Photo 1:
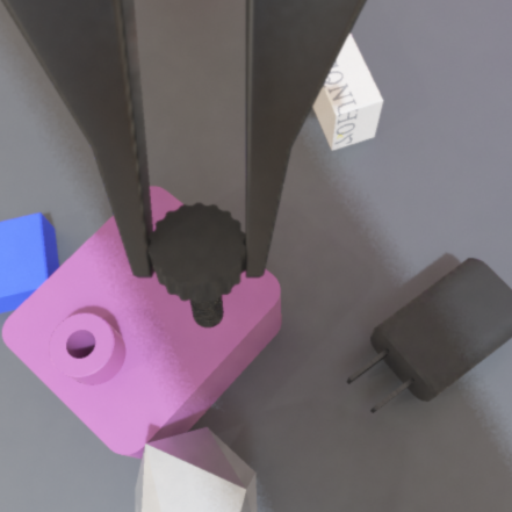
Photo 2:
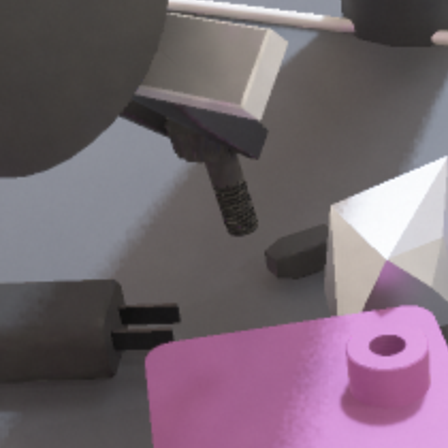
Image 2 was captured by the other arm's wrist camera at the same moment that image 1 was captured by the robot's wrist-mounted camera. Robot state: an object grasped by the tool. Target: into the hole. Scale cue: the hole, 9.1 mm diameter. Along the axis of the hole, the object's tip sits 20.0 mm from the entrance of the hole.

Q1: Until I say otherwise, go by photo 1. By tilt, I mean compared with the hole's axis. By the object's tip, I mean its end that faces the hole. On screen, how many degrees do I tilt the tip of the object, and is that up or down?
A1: 7°, up

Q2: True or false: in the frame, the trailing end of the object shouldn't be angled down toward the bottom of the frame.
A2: False

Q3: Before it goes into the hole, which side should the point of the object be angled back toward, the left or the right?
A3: It should be angled back toward the right.

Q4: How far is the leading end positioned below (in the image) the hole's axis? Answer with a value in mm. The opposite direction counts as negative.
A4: -1

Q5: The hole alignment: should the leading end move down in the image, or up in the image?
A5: Down
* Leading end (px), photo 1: x=208, y=314
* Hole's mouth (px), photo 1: x=80, y=344
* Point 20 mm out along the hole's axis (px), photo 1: x=50, y=322
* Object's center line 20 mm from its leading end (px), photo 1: x=201, y=272
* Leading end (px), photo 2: x=243, y=228
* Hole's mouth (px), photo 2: x=387, y=345
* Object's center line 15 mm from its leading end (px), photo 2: x=226, y=175
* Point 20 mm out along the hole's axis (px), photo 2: x=382, y=274
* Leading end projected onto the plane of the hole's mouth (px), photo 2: x=253, y=296
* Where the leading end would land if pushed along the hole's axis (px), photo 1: x=218, y=338

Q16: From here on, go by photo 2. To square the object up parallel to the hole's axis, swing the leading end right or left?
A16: Left

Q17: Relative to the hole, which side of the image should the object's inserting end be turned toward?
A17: Left

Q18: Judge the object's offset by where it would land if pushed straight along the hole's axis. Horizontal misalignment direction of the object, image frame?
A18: left

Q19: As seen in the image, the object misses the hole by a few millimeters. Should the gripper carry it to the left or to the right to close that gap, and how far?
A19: To the right, 31 mm

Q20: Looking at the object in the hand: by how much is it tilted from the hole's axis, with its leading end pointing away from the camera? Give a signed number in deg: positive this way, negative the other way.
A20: 2
